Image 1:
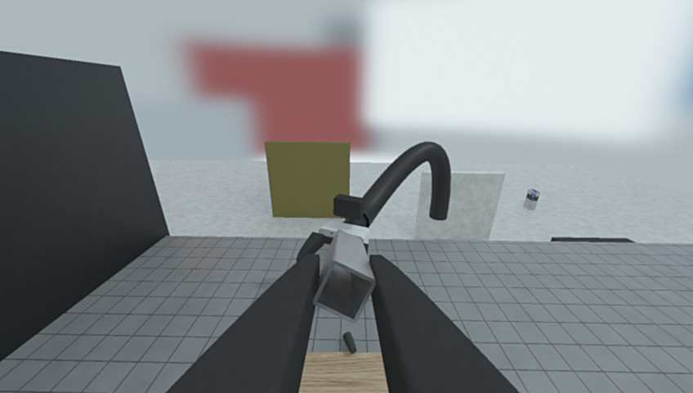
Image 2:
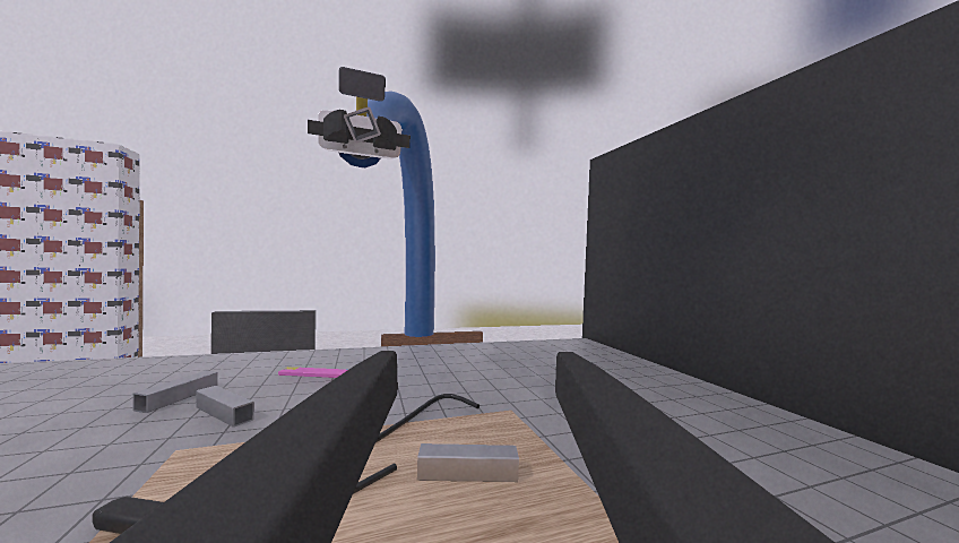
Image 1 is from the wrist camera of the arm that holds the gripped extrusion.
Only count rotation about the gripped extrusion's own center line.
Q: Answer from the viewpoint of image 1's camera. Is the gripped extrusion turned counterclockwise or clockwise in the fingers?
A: clockwise
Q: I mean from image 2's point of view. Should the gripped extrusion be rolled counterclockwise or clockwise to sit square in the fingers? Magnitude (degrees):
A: clockwise, 26 degrees
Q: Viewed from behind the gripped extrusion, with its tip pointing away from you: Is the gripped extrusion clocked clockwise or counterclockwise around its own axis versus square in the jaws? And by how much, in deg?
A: clockwise, 26 degrees
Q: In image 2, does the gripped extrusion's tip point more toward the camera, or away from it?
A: toward
